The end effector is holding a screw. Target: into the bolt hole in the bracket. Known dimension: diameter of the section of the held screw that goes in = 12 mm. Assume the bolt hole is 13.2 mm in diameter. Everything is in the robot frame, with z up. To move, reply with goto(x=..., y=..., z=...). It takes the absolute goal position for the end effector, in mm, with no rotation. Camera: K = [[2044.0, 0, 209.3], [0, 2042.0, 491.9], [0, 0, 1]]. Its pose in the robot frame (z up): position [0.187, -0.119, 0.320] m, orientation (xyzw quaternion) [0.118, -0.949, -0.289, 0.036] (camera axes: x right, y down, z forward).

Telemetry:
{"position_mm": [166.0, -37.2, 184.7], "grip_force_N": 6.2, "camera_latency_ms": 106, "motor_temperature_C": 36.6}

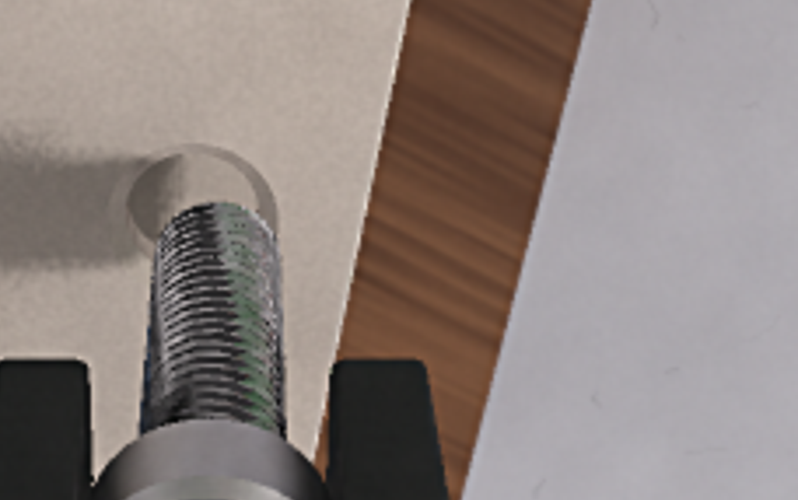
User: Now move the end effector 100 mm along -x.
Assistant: goto(x=66.0, y=-37.2, z=184.7)
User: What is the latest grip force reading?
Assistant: 6.2 N
